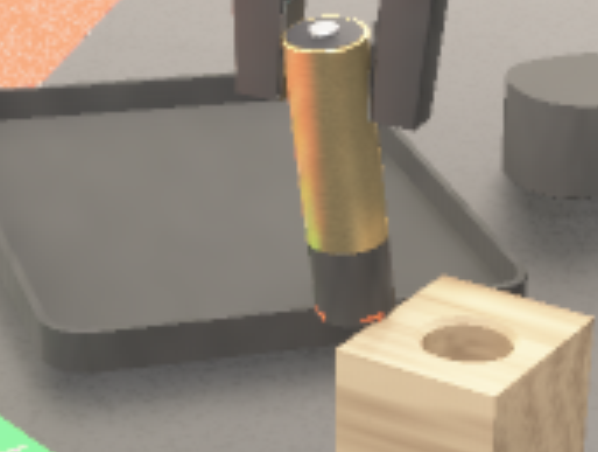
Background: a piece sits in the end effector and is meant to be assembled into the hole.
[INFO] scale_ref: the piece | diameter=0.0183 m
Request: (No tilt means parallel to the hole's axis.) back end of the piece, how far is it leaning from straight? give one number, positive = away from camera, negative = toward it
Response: -4.9°

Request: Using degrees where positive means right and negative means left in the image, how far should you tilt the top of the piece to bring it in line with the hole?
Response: 6.0°

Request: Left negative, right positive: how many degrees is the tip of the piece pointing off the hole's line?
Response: 6.0°

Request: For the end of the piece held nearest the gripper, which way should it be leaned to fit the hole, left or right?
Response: right

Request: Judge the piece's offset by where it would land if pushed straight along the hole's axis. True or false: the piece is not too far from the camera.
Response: False

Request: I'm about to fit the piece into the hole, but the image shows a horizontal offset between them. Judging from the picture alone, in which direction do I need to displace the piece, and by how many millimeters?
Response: Right, 25.5 mm.
